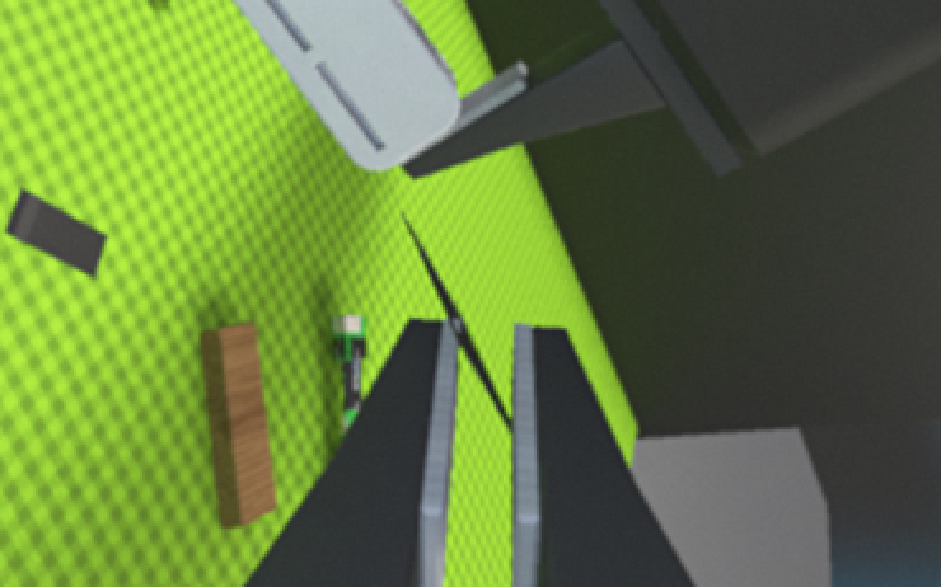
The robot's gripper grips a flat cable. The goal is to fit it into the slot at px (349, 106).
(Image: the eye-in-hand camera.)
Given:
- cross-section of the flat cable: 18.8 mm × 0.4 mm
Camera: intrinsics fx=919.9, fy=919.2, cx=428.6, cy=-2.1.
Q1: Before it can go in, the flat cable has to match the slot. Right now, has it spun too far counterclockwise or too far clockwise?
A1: clockwise

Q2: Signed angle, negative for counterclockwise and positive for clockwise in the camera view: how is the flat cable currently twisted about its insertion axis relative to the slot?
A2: 7°

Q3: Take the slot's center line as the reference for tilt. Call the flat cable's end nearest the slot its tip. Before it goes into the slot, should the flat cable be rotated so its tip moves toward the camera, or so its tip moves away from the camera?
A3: It should be rotated so its tip moves toward the camera.

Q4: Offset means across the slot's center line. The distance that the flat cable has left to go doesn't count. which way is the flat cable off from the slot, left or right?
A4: right

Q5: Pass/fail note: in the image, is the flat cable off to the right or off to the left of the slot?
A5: Off to the right

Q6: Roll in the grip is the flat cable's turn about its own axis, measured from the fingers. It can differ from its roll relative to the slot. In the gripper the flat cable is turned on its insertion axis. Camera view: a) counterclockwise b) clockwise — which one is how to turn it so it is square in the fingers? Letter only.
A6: b

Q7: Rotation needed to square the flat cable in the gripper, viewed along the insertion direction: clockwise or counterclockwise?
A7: Clockwise

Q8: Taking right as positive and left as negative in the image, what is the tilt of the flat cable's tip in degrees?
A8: -7°

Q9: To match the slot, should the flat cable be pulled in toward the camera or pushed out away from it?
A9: Pulled in

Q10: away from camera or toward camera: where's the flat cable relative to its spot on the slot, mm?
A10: away from camera, 17.4 mm
